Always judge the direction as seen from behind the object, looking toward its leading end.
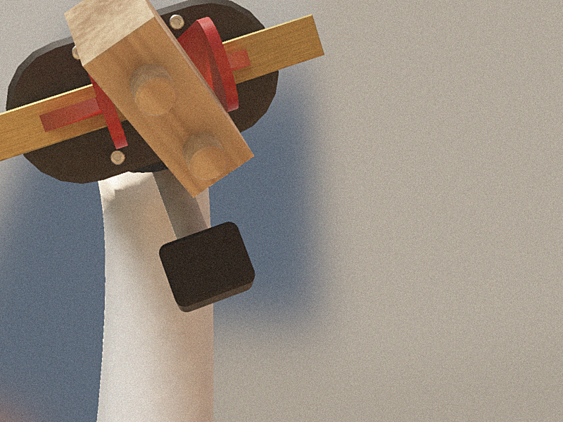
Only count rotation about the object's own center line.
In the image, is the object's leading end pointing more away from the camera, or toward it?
toward
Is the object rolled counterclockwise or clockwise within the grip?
clockwise
